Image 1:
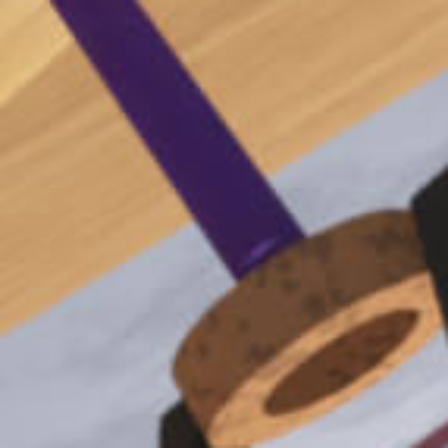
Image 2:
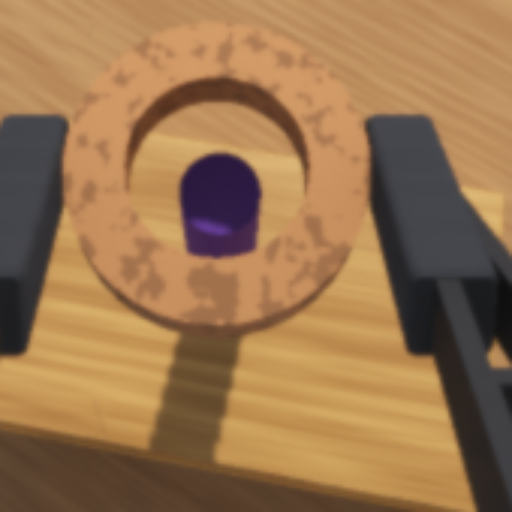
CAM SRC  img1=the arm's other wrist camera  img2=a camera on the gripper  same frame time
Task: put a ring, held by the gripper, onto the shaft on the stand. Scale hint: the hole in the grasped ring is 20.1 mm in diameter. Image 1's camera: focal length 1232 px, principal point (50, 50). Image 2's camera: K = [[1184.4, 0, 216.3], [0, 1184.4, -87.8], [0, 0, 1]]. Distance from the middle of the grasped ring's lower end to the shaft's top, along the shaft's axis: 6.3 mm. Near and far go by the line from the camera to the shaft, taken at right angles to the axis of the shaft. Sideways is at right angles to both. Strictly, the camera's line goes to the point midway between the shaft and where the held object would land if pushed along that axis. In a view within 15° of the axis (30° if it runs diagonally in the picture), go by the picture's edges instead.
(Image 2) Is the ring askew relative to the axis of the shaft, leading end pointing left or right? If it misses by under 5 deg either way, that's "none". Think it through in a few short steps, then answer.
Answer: Leading end at (216, 185)
10 mm back along its center line: (216, 159)
If it were straight, that would be at (216, 159)
The difference has a component of 0.8 px right
At about 9.37 px/mm, that's 0.8 / 9.37 = 0.1 mm
Its back end leans asin(0.1 / 10) = 1° that way, so its leading end points left
So: none
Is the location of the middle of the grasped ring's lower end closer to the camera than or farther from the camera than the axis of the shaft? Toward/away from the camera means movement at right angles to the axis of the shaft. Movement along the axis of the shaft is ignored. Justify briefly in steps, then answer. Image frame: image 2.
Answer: Image 2: leading end at (216, 185), shaft at (220, 192)
Image 1: leading end at (298, 300), shaft at (270, 258)
Let g be the gap along the axis, d the offset away from image 2's camera, and s the offset to the right in image 2
s ≈ -0.4 mm
In image 2 it looks 0.8 mm out along the axis: 0.27 g + 0.96 d = 0.8
In image 1 it looks 5.6 mm out along the axis: 0.94 g + 0.31 d + 0.14 s = 5.6
Solving: g = 6.3 mm, d = -0.9 mm
So: Closer
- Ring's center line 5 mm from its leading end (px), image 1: (324, 338)
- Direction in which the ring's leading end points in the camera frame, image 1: [-0.45, -0.71, 0.54]
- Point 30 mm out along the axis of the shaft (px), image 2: (218, 107)
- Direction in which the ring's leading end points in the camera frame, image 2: [0.00, 0.48, 0.88]
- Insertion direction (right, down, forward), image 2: [0.01, 0.48, 0.88]
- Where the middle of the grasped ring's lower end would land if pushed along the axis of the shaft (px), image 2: (217, 200)
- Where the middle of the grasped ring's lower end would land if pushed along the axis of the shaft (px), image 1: (268, 256)
